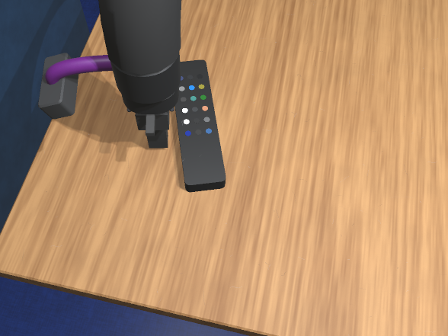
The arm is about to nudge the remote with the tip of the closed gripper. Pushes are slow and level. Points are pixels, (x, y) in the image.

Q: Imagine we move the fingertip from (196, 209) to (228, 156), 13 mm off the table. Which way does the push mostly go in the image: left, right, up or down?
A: up

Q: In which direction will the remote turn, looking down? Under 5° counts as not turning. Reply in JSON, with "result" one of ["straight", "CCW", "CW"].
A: {"result": "CCW"}
